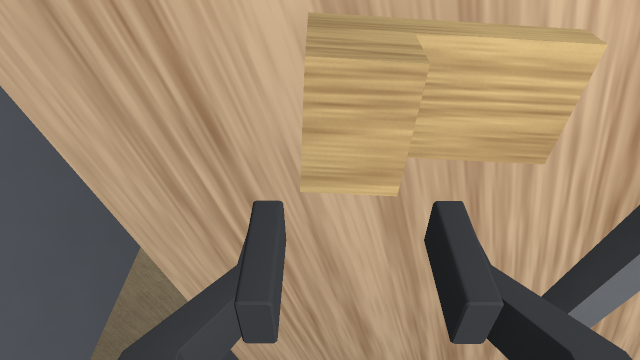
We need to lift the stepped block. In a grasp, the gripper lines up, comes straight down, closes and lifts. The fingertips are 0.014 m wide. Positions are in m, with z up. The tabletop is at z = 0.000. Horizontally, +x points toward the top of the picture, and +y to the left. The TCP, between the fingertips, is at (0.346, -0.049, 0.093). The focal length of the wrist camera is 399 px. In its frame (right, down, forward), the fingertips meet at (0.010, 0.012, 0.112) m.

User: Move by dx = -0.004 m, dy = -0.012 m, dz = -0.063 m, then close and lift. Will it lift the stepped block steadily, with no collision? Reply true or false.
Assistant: false

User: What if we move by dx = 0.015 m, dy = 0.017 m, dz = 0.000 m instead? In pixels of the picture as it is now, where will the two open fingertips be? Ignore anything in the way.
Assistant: (215, 181) and (371, 181)

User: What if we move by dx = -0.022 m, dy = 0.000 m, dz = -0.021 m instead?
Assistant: (292, 222) and (405, 222)

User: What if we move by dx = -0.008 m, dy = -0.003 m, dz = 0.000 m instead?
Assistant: (297, 240) and (433, 240)

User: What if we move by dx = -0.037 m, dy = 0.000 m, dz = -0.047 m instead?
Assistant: (297, 202) and (390, 202)

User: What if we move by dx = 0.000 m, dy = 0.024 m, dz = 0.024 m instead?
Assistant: (175, 296) and (346, 296)

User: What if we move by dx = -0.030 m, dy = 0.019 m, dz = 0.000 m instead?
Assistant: (233, 284) and (355, 284)

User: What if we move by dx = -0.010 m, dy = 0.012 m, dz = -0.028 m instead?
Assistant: (259, 183) and (373, 183)

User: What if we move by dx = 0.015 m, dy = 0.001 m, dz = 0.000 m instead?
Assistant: (277, 179) and (434, 179)
